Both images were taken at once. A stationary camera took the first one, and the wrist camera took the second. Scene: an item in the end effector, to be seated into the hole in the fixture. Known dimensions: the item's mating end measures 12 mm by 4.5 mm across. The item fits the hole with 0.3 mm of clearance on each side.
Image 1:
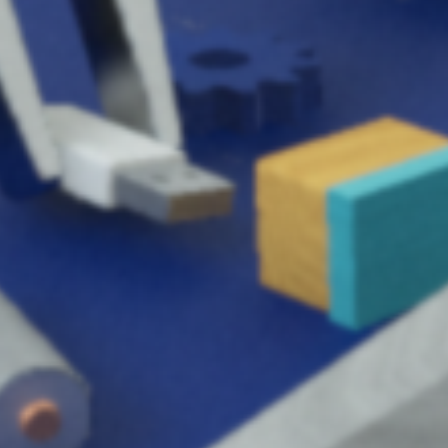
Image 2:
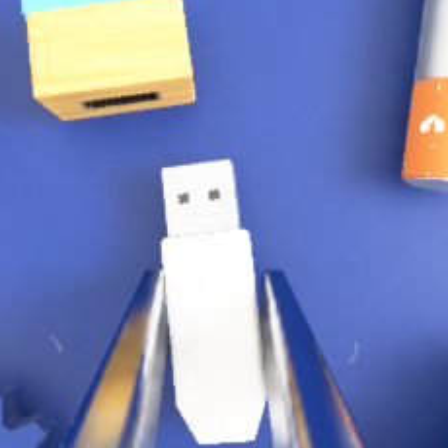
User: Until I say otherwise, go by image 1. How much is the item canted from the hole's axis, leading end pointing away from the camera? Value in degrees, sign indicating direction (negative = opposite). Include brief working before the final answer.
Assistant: Leading end at [200, 204]
30 mm back along its center line: [68, 147]
If it were straight, that would be at [63, 148]
The difference has a component of 4.5 px away from the camera
At about 5.33 px/mm, that's 4.5 / 5.33 = 0.8 mm
Its back end leans asin(0.8 / 30) = 2° that way, so its leading end points toward the camera
=> -2
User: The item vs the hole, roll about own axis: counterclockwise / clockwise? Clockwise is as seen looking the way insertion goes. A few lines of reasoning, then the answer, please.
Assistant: Across its leading end, its midline runs from [199, 219] to [201, 188]
Matched to the hole, that would run from [201, 219] to [200, 188]
So it's rolled about 9° counterclockwise
=> Counterclockwise
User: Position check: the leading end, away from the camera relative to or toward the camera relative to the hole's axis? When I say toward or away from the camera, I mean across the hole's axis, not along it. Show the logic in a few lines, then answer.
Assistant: Image 1: leading end at [200, 204], hole at [326, 200]
Image 2: leading end at [197, 164], hole at [121, 100]
Let g be the gap along the axis, d the offset away from image 1's camera, and s the offset downward in image 1
s ≈ 6.8 mm
In image 1 it looks 16.0 mm out along the axis: 0.72 g - 0.69 d + 0.01 s = 16.0
In image 2 it looks 12.5 mm out along the axis: 0.97 g + 0.16 d + 0.2 s = 12.5
Solving: g = 13.0 mm, d = -9.5 mm
=> Toward
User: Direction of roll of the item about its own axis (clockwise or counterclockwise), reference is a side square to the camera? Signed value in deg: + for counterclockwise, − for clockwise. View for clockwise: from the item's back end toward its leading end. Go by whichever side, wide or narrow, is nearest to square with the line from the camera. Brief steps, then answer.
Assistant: Across its leading end, its midline runs from [199, 219] to [201, 188]
Square to the camera, that would run from [194, 219] to [206, 189]
So it's rolled about 24° clockwise
=> -24
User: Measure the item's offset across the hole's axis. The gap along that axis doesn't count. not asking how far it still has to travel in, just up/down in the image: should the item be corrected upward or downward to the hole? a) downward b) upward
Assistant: b
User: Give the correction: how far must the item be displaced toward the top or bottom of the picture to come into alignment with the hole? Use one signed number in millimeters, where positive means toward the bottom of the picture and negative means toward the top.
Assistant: -6.8 mm
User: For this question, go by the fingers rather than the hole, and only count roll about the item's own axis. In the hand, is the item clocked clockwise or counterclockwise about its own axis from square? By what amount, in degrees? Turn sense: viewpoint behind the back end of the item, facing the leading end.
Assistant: Counterclockwise, 9°
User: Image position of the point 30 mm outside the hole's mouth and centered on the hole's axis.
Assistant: [184, 145]
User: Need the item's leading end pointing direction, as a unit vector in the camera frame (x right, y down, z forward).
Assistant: [0.74, 0.38, -0.56]
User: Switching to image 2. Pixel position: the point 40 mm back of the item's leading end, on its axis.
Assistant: [224, 408]
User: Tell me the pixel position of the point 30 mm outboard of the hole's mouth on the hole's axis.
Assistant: [142, 273]
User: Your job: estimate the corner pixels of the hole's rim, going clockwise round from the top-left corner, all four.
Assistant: [82, 102], [155, 91], [158, 99], [88, 108]
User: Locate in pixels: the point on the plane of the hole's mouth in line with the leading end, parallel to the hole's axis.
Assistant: [187, 92]
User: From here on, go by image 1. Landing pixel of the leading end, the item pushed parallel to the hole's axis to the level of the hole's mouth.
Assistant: [264, 229]
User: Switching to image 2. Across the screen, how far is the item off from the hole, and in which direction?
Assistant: 11.7 mm to the right
